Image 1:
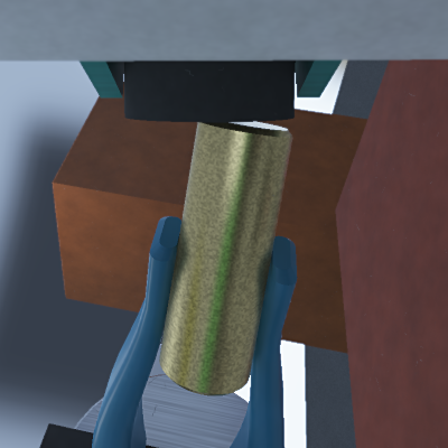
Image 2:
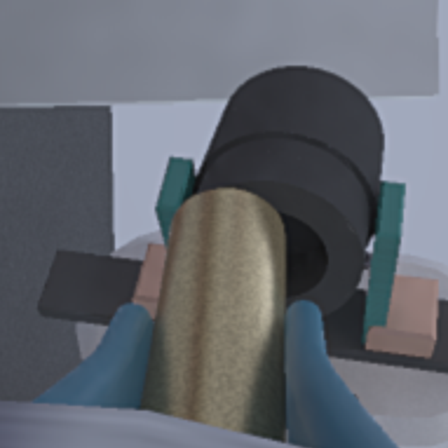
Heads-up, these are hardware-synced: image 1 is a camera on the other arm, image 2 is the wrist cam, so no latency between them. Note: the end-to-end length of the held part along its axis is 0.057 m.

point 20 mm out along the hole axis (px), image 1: (208, 213)
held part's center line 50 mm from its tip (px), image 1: (208, 341)
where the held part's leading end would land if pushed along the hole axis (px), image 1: (246, 115)
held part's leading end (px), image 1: (246, 122)
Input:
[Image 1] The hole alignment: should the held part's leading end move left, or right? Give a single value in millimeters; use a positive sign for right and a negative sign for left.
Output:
-7.8
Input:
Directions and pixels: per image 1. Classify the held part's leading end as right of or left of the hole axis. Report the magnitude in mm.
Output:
right, 7.8 mm
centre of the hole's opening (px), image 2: (271, 255)
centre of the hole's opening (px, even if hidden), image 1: (208, 116)
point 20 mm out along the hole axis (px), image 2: (252, 334)
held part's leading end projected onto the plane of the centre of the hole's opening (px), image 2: (229, 225)
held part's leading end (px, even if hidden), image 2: (227, 230)
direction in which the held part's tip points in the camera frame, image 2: [0.00, -0.54, 0.84]
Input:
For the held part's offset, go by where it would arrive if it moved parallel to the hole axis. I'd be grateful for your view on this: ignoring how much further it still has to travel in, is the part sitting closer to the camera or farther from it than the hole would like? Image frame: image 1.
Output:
farther
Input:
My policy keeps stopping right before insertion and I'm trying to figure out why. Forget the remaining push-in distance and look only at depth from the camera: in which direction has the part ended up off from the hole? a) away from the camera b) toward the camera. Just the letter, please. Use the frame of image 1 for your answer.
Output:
a
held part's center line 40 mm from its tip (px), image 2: (213, 408)
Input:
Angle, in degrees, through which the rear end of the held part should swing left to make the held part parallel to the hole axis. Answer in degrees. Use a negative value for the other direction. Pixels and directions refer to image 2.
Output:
8.8
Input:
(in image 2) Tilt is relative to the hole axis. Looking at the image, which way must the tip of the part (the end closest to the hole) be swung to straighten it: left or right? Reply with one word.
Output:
right
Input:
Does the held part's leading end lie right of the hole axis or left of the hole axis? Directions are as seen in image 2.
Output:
left
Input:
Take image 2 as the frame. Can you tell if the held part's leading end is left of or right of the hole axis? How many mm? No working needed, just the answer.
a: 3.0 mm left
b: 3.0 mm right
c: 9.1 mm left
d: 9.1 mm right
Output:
c
